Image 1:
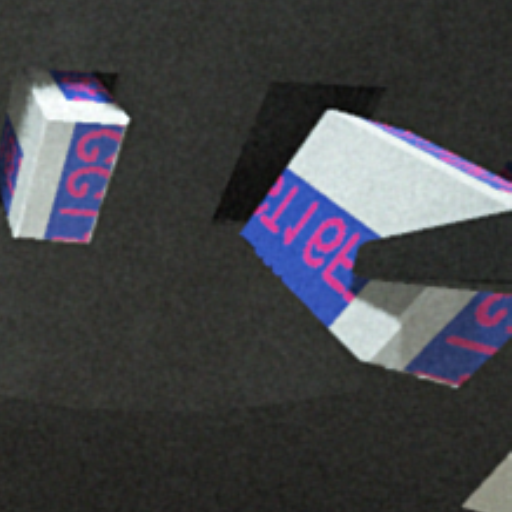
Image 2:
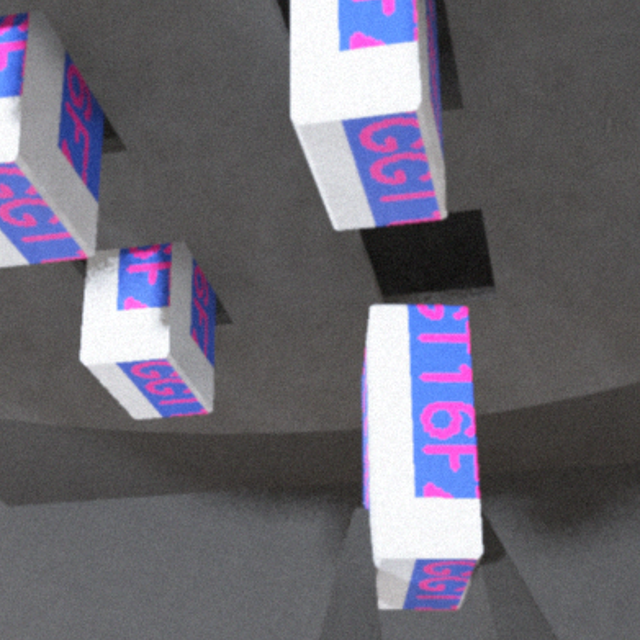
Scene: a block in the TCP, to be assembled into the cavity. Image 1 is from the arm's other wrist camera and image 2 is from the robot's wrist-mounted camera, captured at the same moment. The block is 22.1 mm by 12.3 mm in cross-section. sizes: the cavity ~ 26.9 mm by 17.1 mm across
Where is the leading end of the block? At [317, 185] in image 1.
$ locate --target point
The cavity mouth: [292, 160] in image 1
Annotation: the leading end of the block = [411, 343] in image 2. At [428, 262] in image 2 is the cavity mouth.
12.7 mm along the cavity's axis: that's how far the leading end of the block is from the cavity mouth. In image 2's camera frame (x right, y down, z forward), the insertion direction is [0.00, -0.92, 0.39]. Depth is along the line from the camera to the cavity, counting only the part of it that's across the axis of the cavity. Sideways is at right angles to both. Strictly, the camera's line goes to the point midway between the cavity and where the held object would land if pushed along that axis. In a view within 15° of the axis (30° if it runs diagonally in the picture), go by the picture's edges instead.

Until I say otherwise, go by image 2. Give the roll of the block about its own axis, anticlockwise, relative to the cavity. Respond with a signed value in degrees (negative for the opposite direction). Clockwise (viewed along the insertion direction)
-13

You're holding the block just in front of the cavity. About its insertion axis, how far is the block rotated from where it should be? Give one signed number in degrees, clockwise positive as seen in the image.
+13°

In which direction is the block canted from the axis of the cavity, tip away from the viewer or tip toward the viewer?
Away

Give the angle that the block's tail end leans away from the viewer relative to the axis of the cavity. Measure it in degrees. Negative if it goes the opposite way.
-3

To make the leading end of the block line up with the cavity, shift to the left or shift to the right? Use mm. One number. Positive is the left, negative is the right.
-2.8

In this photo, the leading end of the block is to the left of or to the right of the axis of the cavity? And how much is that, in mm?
Left, 2.8 mm

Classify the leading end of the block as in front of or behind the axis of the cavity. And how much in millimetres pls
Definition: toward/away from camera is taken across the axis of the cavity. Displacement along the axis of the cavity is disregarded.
In front, 1.1 mm

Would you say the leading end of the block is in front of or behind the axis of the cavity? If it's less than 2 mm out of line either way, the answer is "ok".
ok
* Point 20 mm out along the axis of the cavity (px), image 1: [358, 217]
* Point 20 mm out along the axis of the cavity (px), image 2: [434, 395]
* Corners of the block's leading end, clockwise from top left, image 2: [374, 305], [462, 305], [444, 377], [366, 377]
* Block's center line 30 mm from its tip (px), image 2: [419, 555]
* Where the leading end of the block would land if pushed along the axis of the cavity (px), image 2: [408, 260]
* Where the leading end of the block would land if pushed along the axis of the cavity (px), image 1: [279, 152]
